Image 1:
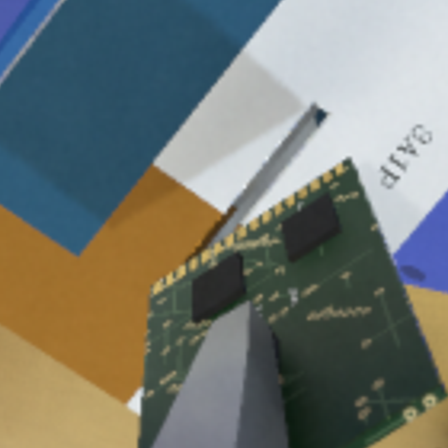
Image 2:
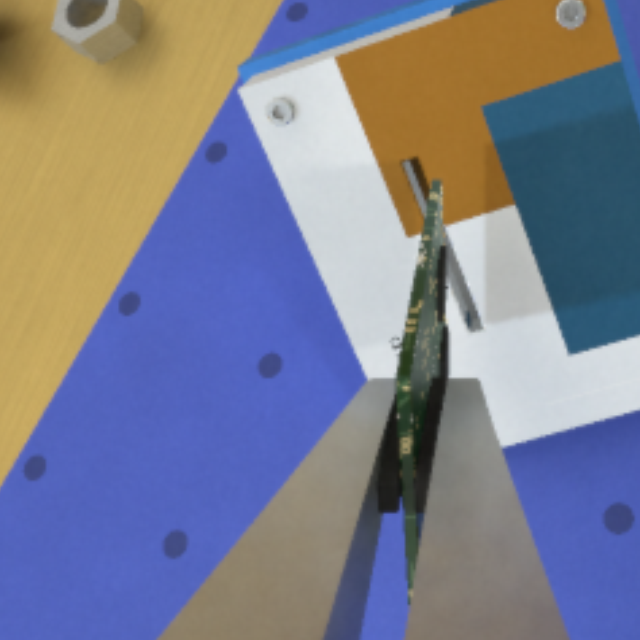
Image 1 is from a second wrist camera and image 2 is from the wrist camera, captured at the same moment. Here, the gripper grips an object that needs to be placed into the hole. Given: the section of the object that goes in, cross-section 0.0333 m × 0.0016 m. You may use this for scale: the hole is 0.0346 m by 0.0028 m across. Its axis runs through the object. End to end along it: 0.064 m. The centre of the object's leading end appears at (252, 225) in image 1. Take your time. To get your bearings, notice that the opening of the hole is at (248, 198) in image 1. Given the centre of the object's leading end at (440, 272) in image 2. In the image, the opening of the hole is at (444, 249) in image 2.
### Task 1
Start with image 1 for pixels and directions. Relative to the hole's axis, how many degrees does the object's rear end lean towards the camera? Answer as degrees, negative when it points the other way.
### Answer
+2
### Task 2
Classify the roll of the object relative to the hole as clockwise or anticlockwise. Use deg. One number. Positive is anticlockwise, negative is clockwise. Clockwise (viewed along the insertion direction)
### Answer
-19
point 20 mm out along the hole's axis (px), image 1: (255, 257)
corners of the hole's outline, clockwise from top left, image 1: (313, 103), (329, 114), (185, 291), (170, 280)
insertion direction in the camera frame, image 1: [-0.07, -0.23, 0.97]
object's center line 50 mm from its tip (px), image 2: (418, 437)
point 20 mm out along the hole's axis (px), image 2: (434, 296)
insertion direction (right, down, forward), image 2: [0.02, -0.42, 0.91]
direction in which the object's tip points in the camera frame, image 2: [-0.01, -0.44, 0.90]
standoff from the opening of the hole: 10 mm
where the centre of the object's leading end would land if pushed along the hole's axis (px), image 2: (444, 250)
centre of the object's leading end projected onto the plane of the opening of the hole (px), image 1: (249, 197)
